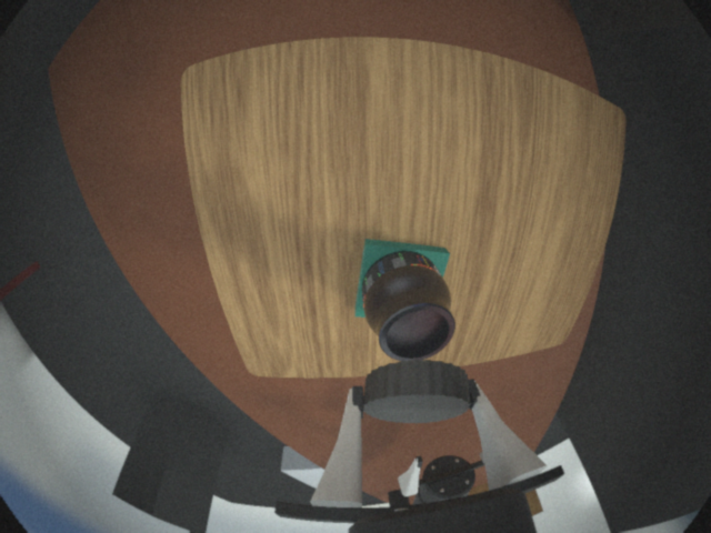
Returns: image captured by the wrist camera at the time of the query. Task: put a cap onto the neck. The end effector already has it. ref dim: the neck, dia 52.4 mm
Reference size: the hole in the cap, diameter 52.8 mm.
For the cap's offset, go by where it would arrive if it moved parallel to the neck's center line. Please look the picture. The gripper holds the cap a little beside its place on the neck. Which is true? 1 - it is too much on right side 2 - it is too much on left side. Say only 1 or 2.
2
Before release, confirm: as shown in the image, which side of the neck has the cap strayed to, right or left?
Left
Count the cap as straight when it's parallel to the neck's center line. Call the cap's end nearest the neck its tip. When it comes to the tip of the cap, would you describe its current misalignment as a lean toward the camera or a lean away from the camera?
Toward
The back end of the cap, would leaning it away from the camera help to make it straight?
No
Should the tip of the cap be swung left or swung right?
It should be swung left.
